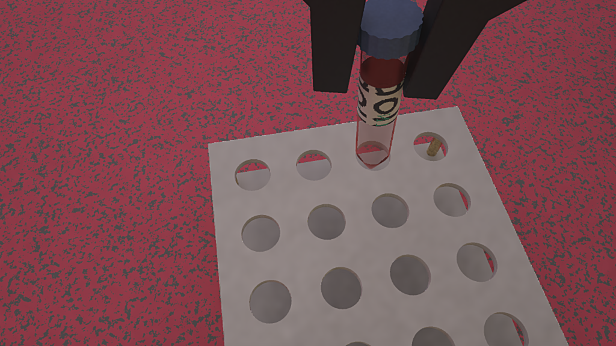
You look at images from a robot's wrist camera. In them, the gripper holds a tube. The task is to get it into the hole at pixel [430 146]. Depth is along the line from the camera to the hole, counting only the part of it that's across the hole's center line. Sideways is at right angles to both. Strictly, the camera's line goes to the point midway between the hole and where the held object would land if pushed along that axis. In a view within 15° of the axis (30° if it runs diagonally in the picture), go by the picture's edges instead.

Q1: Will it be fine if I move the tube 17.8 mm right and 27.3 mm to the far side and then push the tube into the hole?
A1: No. Swing the tube's upper end 5° right, pivoting on its bottom. Then make that move, and push it straight in.
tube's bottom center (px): [370, 165]
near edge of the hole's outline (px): [425, 159]
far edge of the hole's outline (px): [435, 133]
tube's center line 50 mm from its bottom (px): [383, 63]
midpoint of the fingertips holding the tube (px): [374, 81]
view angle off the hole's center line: 37°
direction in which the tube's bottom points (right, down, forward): [0.08, 0.49, 0.87]
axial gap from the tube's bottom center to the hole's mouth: 13.3 mm
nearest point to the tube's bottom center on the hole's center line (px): [440, 127]
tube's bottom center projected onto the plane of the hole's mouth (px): [365, 182]
